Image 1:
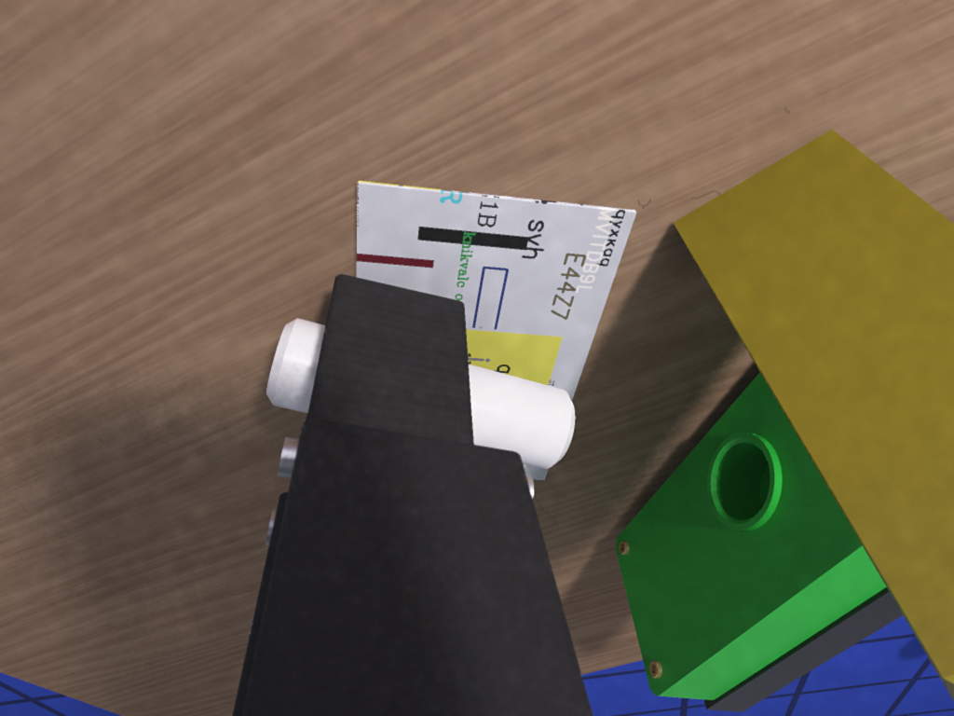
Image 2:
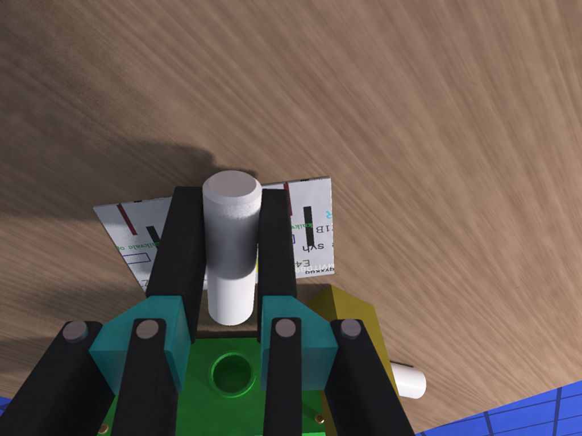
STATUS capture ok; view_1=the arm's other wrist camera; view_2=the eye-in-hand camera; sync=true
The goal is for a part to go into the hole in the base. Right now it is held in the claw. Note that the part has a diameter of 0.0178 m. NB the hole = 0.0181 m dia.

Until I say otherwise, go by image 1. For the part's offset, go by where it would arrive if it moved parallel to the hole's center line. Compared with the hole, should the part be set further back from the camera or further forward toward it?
Further forward
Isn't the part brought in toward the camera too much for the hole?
No
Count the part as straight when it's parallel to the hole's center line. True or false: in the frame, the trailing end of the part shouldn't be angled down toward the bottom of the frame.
False
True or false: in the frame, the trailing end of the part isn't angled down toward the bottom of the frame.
True
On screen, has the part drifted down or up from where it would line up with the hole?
Up
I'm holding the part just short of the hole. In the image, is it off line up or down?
up
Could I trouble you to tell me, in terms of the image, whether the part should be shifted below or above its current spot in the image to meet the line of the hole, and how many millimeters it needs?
Below, 3.4 mm
